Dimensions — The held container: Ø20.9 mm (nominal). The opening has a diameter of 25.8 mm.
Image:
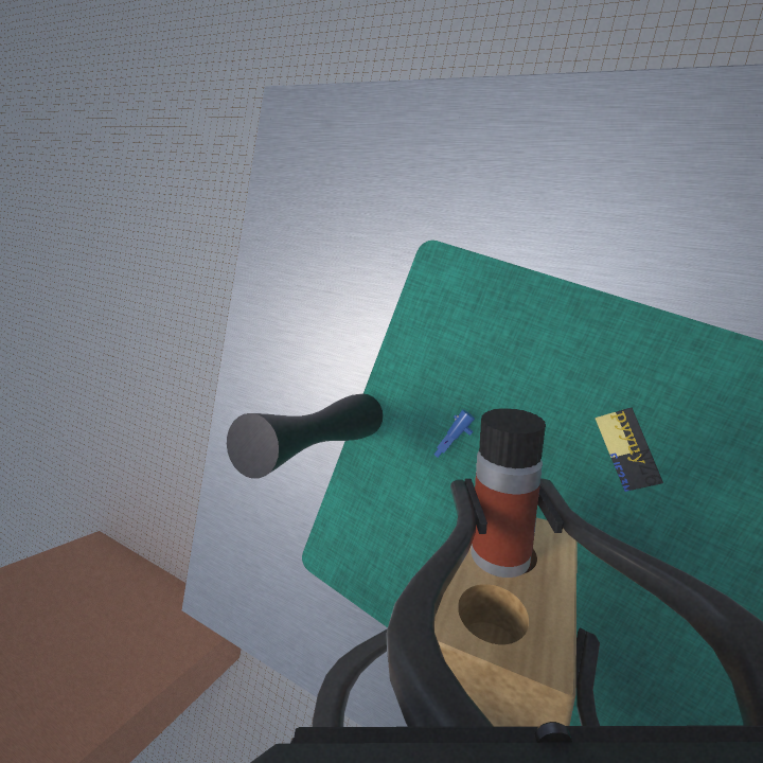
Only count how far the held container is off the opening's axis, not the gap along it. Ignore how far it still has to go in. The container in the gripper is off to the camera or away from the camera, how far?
Away from the camera, 4.6 mm.
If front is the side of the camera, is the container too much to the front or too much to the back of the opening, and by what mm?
Too much to the back, 4.6 mm.
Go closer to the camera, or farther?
Closer.
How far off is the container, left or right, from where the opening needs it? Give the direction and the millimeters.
0.7 mm right
